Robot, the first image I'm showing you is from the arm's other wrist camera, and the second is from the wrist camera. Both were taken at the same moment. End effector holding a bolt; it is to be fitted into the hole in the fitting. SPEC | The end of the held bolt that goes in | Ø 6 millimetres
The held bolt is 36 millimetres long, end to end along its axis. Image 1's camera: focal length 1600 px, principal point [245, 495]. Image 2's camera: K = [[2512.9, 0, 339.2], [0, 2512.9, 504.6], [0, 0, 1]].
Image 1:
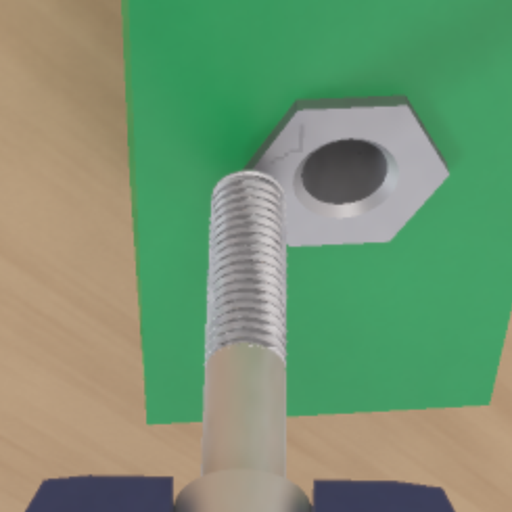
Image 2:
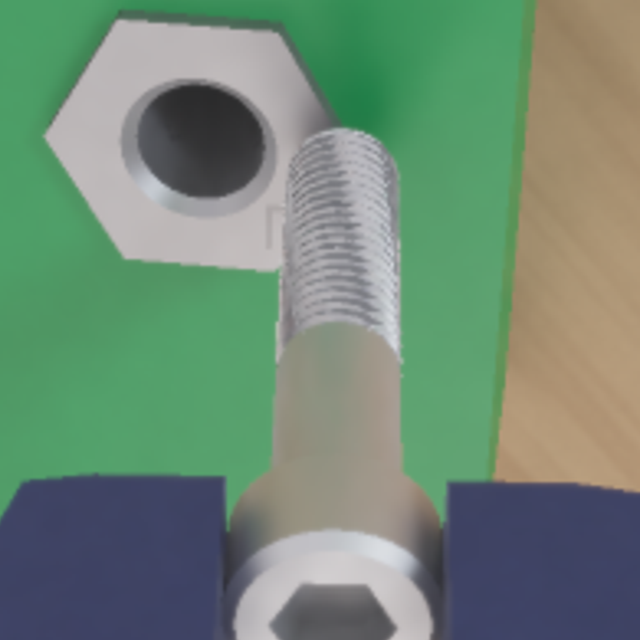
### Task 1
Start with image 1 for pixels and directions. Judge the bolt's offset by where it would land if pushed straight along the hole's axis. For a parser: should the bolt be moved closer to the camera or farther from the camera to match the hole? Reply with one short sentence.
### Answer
It should be moved farther from the camera.

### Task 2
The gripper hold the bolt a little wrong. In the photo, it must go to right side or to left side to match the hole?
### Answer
Right side

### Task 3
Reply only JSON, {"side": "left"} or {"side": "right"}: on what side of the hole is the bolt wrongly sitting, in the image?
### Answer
{"side": "left"}

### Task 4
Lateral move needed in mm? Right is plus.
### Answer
7.7 mm

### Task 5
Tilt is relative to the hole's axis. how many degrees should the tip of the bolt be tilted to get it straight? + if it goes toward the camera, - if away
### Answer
+2°

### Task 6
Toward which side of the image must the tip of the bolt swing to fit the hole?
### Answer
Left

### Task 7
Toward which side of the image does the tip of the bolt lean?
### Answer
Right
